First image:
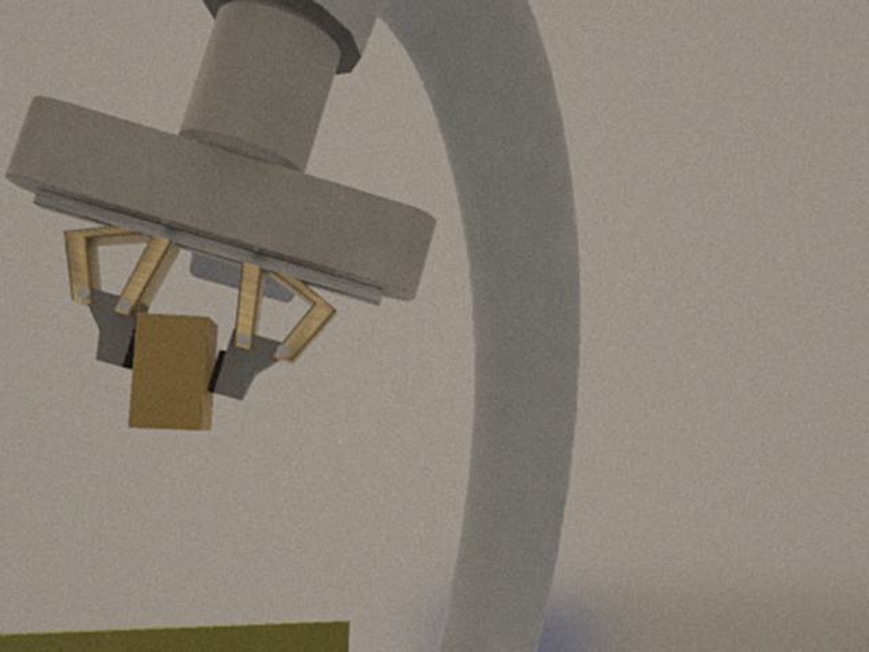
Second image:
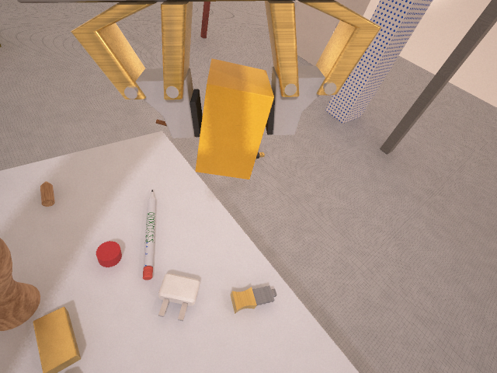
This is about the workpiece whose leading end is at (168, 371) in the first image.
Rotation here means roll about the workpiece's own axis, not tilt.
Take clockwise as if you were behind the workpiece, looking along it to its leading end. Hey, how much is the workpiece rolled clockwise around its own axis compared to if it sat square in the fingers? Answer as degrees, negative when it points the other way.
13

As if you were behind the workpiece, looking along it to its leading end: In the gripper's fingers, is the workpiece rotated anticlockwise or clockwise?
Clockwise

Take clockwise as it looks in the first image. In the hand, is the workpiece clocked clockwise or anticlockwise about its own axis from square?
Anticlockwise

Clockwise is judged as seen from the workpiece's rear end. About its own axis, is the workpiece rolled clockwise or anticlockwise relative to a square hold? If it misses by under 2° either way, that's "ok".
Clockwise
